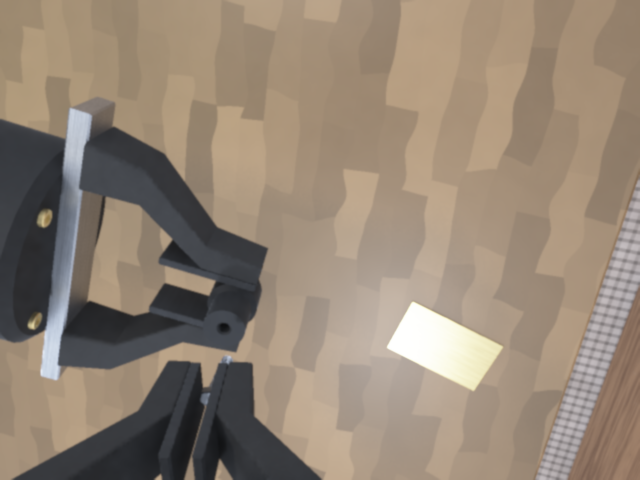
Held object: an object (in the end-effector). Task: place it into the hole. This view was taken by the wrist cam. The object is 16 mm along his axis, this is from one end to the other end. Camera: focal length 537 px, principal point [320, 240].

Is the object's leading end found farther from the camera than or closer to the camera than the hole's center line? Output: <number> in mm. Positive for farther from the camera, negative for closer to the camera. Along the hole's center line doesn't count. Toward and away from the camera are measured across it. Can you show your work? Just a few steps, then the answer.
Tip at [227, 359], hole at [223, 328]
Gap along the axis ≈ 9.1 mm
Pushed straight in, it lands at [234, 339]
Its miss has a component of 7.4 px farther from the camera
Scale that way ≈ 2.89 px/mm
Offset = 7.4 / 2.89 = 2.6 mm
Answer: 2.6
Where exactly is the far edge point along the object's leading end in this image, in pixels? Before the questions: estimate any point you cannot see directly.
[226, 363]
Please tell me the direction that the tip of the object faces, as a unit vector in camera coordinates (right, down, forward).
[0.13, -0.42, 0.90]
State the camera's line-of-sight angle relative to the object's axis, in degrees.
41
